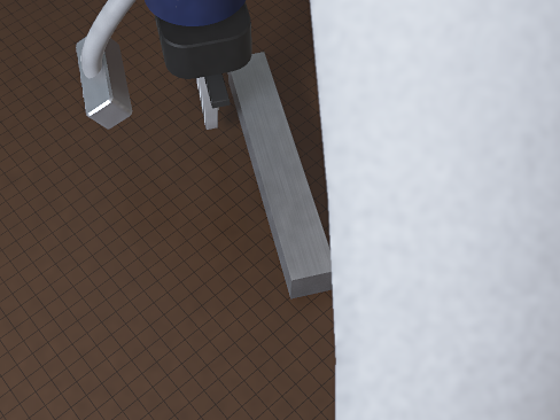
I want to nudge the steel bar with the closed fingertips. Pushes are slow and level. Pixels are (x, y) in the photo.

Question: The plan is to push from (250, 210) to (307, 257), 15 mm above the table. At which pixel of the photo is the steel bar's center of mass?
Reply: (276, 164)

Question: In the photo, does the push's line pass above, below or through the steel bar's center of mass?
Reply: Below it

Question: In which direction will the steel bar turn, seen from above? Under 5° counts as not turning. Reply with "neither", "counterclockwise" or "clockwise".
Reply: counterclockwise
